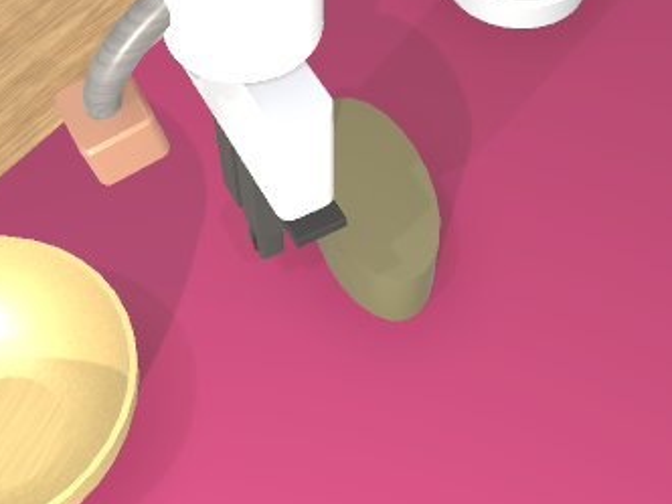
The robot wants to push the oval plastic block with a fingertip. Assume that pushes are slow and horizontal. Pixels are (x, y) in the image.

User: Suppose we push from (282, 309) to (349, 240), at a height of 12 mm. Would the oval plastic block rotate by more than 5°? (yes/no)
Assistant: no
